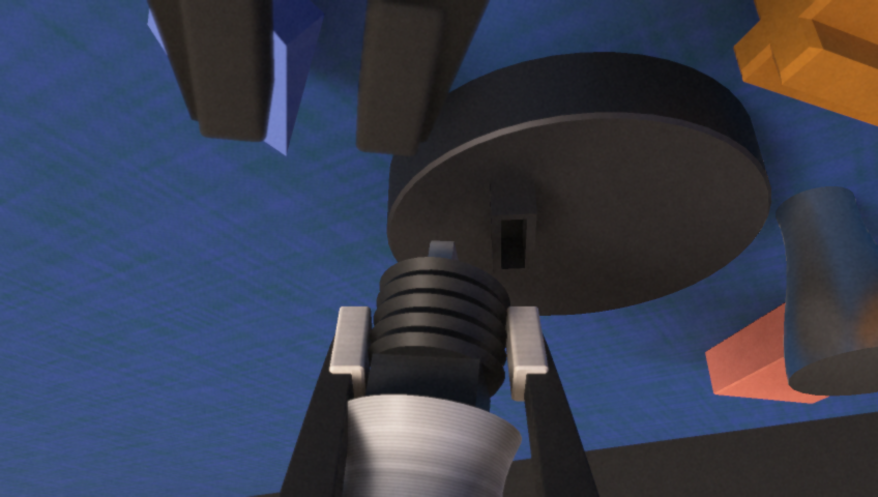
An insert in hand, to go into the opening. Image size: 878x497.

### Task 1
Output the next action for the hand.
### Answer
Tilt the insert's tail end 6.6° right, pivoting on its tip. Roll it 3.9° clockwise, as seen from its tail end. Shift the insert 14 mm right and 1 mm toward the camera. Then slide it straight in.
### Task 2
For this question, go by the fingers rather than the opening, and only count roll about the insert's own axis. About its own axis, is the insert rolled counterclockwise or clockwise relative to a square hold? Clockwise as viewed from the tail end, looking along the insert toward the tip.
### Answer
Counterclockwise
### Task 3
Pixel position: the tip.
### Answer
[449, 264]
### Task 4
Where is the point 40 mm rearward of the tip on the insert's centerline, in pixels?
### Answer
[426, 444]
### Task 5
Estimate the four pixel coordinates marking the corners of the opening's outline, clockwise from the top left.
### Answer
[500, 220], [527, 219], [524, 268], [501, 269]
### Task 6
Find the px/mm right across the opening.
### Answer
4.5
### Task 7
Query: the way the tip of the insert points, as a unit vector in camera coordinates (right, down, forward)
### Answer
[0.12, -0.85, 0.51]
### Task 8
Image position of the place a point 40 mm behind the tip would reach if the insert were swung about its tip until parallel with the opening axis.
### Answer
[450, 446]
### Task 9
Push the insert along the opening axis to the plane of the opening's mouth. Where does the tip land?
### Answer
[449, 250]
